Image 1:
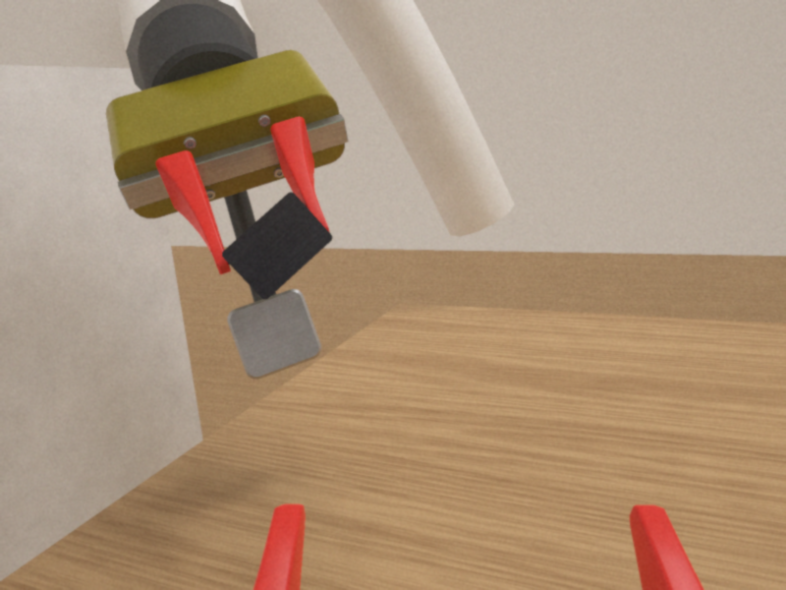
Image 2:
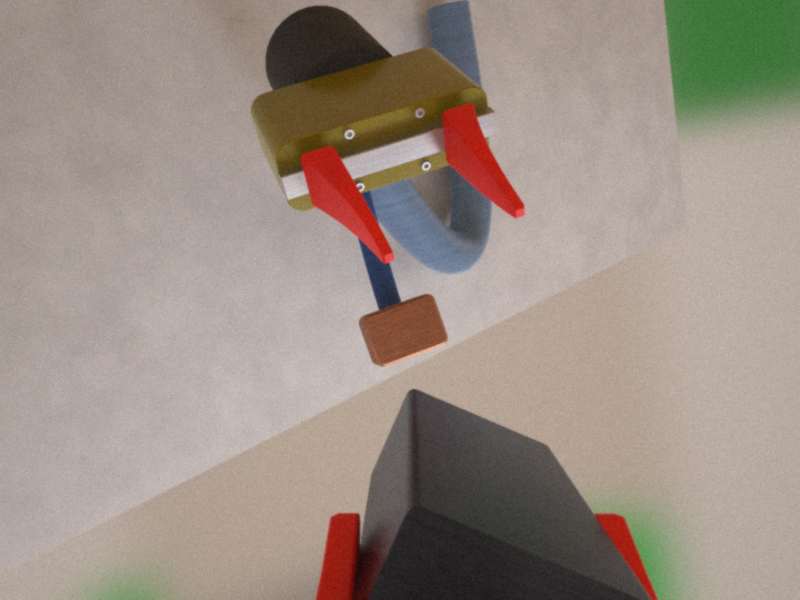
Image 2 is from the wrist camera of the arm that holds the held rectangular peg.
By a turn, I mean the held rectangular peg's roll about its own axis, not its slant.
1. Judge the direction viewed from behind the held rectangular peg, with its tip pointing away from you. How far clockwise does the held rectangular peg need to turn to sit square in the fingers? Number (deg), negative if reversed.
-23
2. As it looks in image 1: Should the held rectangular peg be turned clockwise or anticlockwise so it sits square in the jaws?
Clockwise
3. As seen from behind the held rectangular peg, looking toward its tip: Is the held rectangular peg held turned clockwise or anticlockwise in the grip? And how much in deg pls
Clockwise, 23 degrees
